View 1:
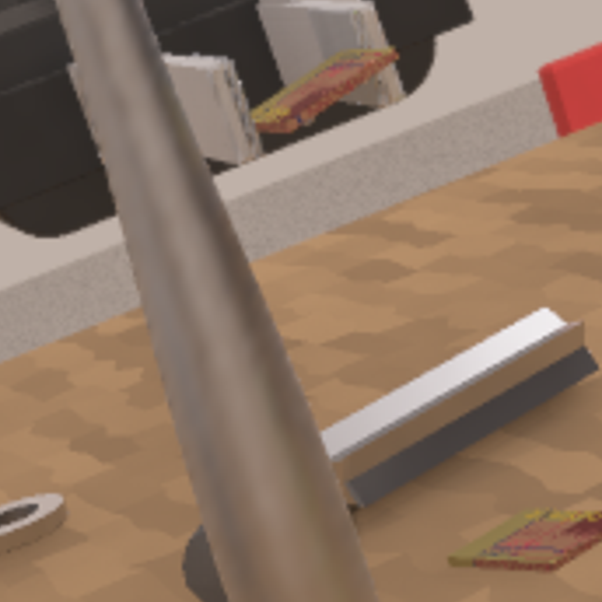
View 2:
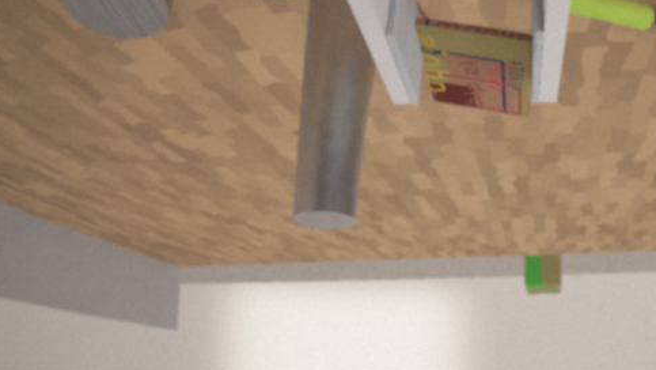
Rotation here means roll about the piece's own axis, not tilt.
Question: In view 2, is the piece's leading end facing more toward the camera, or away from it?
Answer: away
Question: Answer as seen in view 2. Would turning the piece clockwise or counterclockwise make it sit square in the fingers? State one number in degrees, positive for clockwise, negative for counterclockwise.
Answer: -12
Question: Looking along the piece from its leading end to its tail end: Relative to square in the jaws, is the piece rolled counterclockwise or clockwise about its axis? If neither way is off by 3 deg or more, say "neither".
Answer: counterclockwise
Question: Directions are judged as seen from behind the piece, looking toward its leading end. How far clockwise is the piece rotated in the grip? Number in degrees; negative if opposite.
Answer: 12
